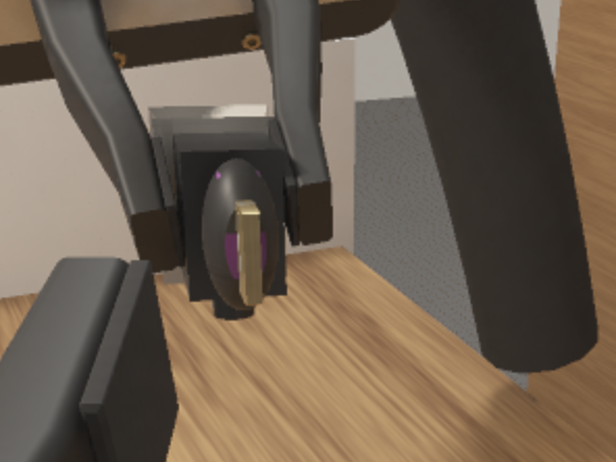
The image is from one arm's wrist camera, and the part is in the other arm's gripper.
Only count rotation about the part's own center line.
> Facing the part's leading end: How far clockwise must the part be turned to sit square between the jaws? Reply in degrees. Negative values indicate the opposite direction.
-8
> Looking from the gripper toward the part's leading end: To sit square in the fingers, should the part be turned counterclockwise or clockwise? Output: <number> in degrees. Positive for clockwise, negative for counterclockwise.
+8
